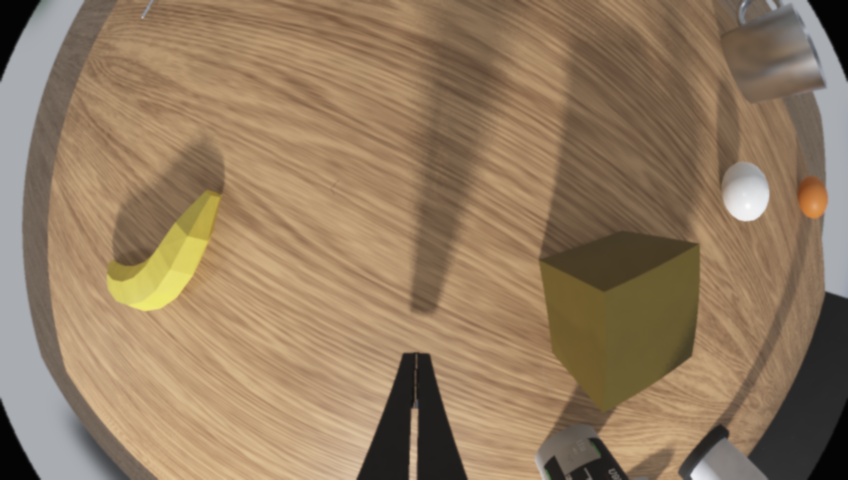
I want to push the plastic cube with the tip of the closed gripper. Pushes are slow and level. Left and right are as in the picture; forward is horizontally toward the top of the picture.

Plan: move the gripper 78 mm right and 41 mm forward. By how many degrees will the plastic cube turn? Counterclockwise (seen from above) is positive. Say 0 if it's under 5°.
-16

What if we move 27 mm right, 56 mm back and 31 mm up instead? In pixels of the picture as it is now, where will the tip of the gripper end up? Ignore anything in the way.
(474, 479)
